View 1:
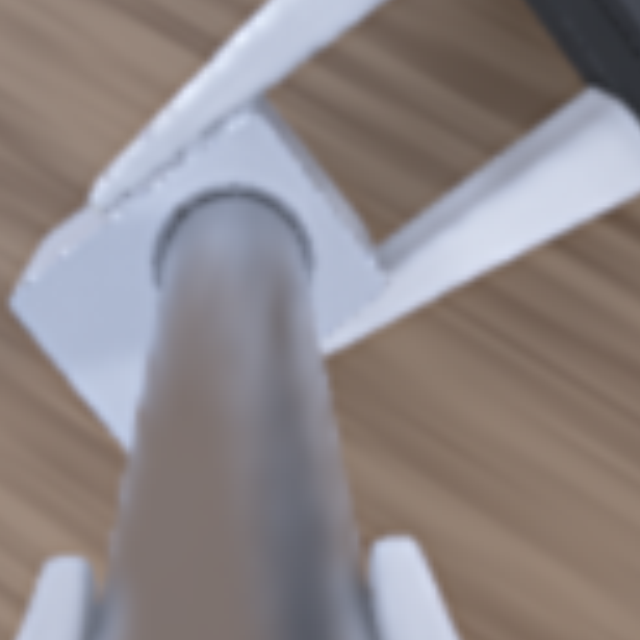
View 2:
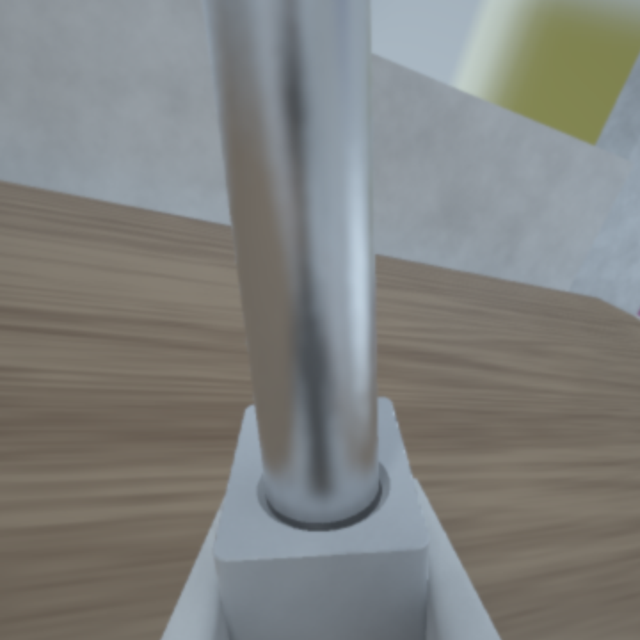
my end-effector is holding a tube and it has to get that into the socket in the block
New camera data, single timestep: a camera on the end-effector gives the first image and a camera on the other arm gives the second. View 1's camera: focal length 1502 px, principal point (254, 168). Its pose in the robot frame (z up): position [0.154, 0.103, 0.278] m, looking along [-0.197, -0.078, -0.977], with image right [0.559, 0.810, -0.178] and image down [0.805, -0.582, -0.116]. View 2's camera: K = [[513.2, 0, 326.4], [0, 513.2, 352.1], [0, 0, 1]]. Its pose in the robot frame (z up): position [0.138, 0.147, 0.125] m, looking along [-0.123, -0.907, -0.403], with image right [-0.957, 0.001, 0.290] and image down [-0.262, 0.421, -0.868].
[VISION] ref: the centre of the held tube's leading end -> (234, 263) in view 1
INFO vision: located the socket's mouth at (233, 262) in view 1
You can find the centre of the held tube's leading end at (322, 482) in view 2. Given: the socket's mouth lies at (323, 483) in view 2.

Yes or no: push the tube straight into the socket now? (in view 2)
Yes. It's lined up and straight, so push it straight in.
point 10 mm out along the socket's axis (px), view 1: (233, 280)
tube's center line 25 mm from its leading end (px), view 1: (234, 311)
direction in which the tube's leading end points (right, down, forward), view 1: [-0.01, -0.17, 0.98]
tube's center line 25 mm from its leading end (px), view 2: (312, 349)
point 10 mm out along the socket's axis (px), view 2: (319, 433)
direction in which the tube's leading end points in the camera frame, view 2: [0.05, 0.91, 0.41]
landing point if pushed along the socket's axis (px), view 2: (322, 483)
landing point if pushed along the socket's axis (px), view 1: (234, 263)
